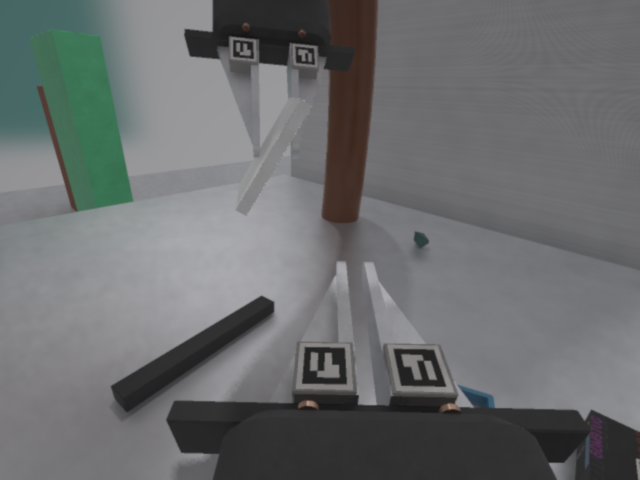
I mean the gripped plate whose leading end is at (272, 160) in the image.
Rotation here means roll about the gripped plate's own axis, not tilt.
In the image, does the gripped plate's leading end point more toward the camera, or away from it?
toward

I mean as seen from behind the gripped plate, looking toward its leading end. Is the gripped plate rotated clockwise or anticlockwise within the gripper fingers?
anticlockwise

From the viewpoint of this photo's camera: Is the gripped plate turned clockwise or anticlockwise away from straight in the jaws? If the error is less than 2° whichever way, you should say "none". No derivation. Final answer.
clockwise
